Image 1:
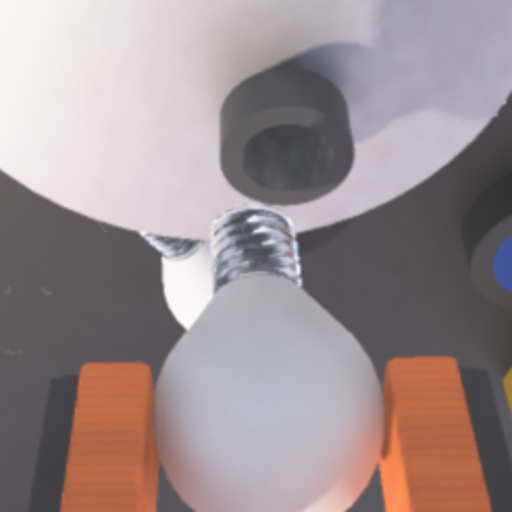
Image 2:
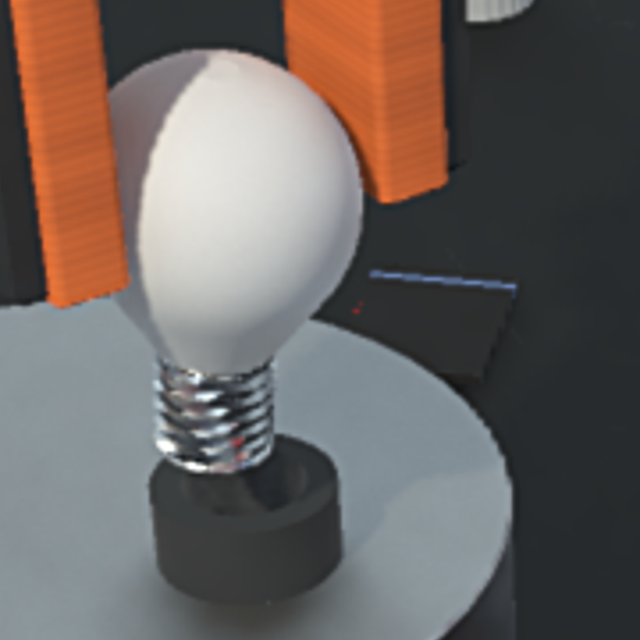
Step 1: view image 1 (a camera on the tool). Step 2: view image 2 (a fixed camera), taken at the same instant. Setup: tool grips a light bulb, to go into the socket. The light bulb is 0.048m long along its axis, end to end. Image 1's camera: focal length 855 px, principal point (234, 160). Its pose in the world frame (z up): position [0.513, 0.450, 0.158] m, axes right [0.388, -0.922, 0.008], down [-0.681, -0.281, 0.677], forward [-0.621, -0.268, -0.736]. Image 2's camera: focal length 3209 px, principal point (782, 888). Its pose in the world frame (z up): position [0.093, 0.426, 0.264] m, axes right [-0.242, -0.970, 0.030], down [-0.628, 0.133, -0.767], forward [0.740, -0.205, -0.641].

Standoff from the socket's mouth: 11 mm
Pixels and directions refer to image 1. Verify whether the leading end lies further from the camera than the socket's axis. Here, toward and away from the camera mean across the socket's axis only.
Yes
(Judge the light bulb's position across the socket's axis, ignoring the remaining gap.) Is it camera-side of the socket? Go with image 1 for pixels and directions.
No.
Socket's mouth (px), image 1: (287, 158)
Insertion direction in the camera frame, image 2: [-0.03, 0.77, 0.64]
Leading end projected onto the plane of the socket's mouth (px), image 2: (221, 518)
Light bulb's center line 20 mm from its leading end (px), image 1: (261, 335)
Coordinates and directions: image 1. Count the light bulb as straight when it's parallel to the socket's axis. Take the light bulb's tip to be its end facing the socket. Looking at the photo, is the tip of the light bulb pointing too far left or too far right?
It's pointing too far left.
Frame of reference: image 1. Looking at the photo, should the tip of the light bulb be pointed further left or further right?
It should be pointed further right.
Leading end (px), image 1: (251, 228)
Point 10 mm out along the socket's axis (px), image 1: (290, 200)
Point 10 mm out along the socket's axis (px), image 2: (237, 410)
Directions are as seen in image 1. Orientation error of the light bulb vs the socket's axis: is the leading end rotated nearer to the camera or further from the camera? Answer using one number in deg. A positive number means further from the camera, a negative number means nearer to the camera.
-6
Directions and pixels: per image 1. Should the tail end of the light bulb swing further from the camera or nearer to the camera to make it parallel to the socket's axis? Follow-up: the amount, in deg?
Nearer, 6°
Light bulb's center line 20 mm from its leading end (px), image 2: (215, 295)
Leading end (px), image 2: (214, 441)
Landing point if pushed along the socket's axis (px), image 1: (250, 182)
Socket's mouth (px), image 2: (243, 481)
